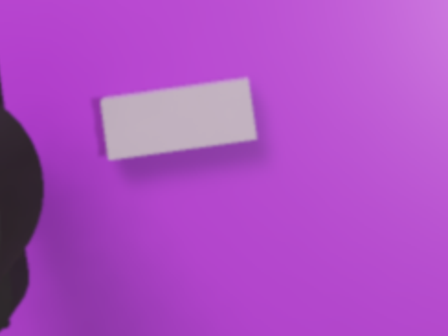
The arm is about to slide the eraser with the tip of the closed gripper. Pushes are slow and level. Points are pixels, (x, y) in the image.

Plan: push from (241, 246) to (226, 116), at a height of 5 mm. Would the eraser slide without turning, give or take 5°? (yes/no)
no
